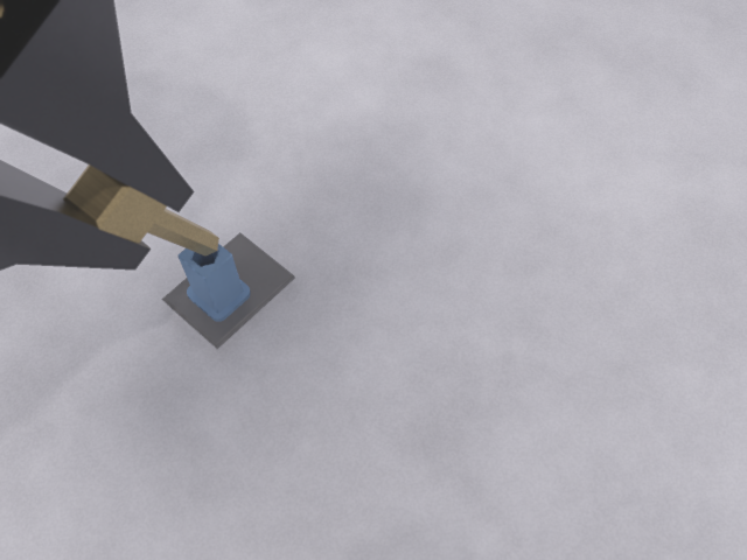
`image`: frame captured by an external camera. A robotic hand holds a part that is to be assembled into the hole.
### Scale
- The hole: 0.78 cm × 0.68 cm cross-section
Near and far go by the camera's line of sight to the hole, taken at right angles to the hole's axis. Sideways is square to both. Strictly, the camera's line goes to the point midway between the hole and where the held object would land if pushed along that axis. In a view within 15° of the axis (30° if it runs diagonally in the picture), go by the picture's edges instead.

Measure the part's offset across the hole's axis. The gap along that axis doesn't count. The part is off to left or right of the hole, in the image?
Right

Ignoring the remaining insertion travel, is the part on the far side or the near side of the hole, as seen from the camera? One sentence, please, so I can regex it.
It is on the near side.

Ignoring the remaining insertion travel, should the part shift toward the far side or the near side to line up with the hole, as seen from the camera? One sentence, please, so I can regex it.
It should shift toward the far side.

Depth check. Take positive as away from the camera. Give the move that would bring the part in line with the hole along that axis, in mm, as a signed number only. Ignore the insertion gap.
+1.1

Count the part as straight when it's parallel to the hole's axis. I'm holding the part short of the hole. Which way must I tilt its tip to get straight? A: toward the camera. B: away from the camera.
A

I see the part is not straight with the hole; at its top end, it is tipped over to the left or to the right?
It is tipped to the left.

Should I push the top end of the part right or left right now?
Right
